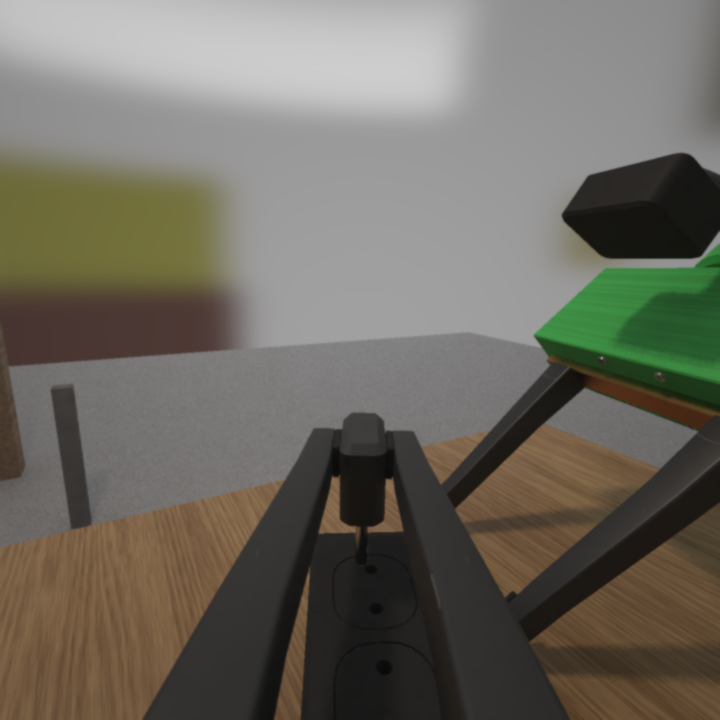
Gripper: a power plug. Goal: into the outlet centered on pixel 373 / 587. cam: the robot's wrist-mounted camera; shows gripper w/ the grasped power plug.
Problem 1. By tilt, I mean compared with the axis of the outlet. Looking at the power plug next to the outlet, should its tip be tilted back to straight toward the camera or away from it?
Its tip should be tilted back toward the camera.
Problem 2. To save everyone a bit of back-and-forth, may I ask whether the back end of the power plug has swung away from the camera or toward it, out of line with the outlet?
Toward
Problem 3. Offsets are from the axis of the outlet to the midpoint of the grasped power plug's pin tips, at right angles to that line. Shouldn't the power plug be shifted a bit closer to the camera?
Yes
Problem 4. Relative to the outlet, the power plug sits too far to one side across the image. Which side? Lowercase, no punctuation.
left
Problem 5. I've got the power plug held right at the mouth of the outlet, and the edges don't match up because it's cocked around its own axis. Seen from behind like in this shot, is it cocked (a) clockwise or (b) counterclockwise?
a
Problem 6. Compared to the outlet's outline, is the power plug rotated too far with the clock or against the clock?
with
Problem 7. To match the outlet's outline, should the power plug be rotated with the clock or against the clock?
against
